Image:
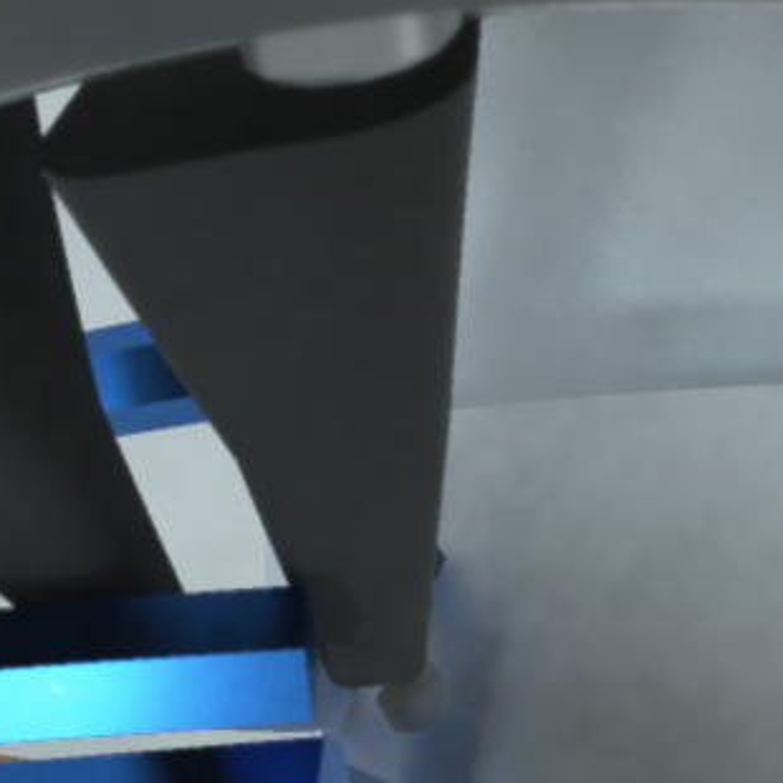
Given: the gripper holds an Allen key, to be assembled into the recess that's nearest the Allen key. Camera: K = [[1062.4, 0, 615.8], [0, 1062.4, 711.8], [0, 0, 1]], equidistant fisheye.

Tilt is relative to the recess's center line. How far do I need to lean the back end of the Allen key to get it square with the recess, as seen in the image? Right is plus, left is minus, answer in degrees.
-12.2°

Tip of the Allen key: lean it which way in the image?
Right

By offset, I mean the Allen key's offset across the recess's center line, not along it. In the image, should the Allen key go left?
No

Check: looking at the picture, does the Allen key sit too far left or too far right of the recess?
Too far left

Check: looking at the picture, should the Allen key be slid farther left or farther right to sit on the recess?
Farther right

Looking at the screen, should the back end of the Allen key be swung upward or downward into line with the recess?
upward
